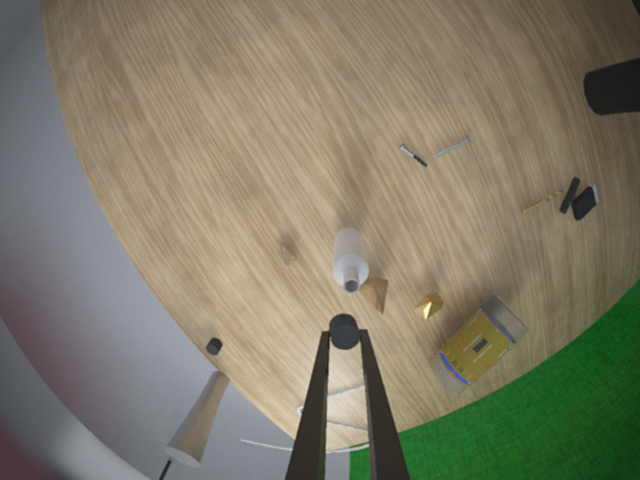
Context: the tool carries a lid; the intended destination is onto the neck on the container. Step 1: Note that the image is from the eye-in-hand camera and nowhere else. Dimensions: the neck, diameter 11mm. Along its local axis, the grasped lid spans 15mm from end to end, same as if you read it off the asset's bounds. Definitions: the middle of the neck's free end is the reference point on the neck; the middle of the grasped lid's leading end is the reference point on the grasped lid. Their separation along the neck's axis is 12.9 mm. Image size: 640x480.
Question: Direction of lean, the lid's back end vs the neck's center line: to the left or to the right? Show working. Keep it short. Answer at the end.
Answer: Leading end at [342, 325]
10 mm back along its center line: [344, 333]
If it were straight, that would be at [342, 334]
The difference has a component of 2.1 px to the right
At about 1.63 px/mm, that's 2.1 / 1.63 = 1.3 mm
Its back end leans asin(1.3 / 10) = 7° that way, so its leading end points to the left
Answer: Right
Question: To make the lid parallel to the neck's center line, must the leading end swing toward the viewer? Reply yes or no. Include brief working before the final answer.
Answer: Leading end at [342, 325]
10 mm back along its center line: [344, 333]
If it were straight, that would be at [342, 334]
The difference has a component of 1.4 px toward the viewer
At about 1.26 px/mm, that's 1.4 / 1.26 = 1.1 mm
Its back end leans asin(1.1 / 10) = 6° that way, so its leading end points away from the viewer
Answer: Yes
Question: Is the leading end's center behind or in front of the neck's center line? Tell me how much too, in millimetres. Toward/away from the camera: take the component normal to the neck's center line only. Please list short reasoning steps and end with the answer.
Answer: Leading end at [342, 325], neck at [351, 286]
Gap along the axis ≈ 12.9 mm
Pushed straight on, it lands at [342, 314]
Its miss has a component of 28.0 px away from the viewer
Scale that way ≈ 1.27 px/mm
Offset = 28.0 / 1.27 = 22.0 mm
Answer: Behind, 22.0 mm
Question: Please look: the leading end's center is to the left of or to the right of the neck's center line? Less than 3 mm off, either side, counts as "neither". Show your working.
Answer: Leading end at [342, 325], neck at [351, 286]
Gap along the axis ≈ 12.9 mm
Pushed straight on, it lands at [342, 314]
Its miss has a component of 9.3 px to the left
Scale that way ≈ 1.49 px/mm
Offset = 9.3 / 1.49 = 6.2 mm
Answer: Left
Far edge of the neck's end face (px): [351, 293]
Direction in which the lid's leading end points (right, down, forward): [-0.06, -0.21, 0.98]
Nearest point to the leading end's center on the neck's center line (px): [352, 296]
